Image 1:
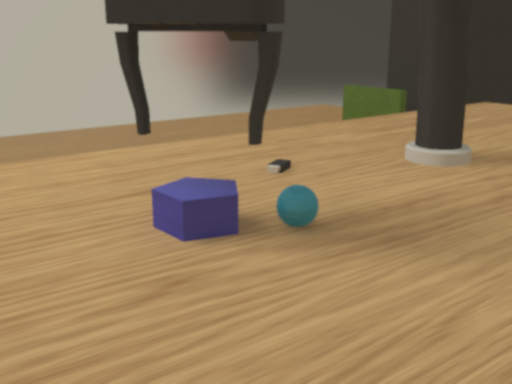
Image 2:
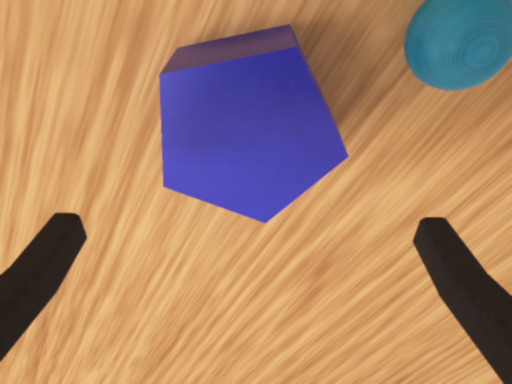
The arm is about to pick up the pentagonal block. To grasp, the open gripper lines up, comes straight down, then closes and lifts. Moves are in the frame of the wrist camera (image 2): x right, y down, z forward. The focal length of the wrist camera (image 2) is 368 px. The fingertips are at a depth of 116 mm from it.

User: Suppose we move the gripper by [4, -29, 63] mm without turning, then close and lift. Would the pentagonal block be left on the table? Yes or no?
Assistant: No
